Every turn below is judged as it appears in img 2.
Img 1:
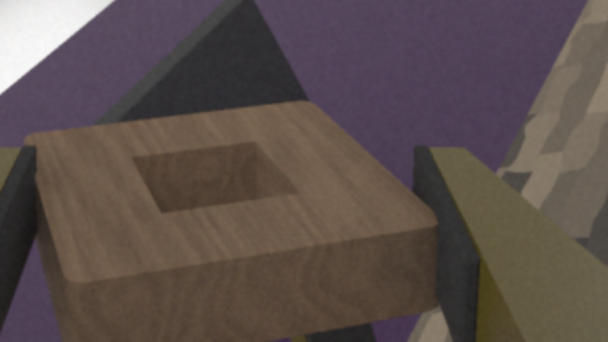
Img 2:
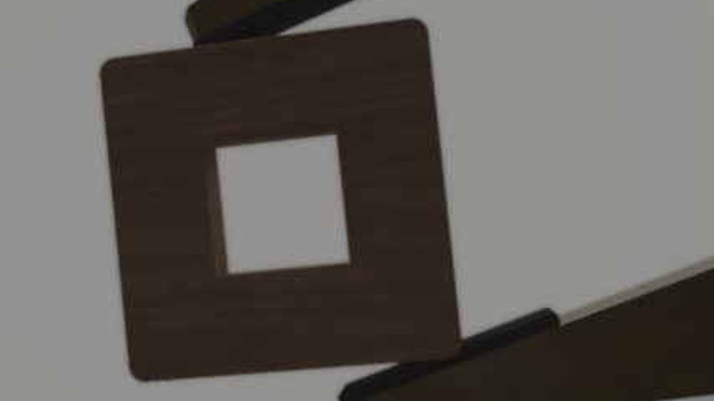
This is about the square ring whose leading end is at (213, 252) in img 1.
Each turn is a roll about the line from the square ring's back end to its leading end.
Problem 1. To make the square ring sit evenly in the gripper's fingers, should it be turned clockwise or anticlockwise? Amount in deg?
17° anticlockwise
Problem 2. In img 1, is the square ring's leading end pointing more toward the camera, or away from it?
Away
